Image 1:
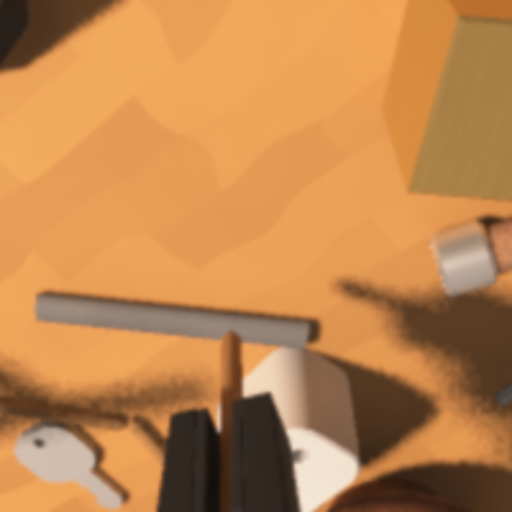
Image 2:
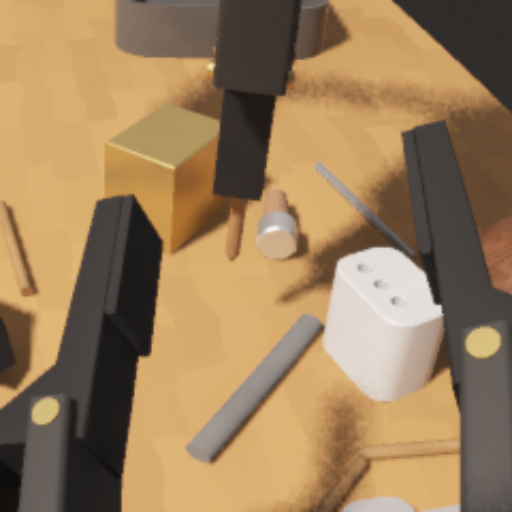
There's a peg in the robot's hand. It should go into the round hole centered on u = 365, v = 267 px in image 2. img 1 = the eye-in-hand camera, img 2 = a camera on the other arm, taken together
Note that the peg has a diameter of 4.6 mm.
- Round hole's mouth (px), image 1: [300, 456]
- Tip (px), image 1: [231, 332]
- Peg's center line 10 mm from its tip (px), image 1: [231, 363]
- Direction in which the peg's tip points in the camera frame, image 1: [0.07, -0.67, 0.74]
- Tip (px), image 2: [231, 260]
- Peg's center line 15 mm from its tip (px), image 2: [236, 220]
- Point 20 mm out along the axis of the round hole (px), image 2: [375, 215]
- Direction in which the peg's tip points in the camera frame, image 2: [-0.08, 0.88, 0.47]
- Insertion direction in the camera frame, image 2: [-0.05, 0.87, 0.48]
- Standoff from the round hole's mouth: 0 mm
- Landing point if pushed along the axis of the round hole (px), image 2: [231, 260]
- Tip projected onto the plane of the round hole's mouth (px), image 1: [231, 332]

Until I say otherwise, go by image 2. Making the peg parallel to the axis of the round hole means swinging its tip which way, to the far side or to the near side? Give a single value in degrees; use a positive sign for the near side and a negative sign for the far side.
-1

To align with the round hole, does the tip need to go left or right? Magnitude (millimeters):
42 mm right
